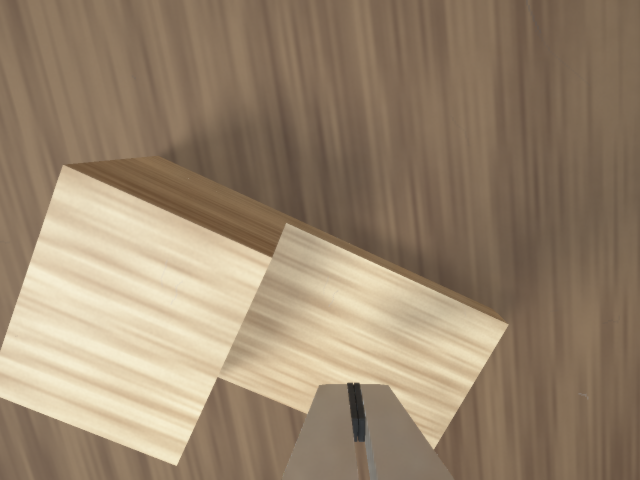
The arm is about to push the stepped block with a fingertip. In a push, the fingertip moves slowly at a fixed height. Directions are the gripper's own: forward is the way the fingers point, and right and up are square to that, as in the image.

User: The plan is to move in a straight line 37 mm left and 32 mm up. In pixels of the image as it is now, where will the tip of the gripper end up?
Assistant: (215, 283)

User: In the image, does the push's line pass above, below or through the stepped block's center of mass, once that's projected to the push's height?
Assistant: Above it

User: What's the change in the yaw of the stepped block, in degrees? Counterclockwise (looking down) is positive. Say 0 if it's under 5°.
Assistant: 7

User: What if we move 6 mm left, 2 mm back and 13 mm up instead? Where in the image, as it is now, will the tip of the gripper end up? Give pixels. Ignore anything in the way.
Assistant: (332, 352)
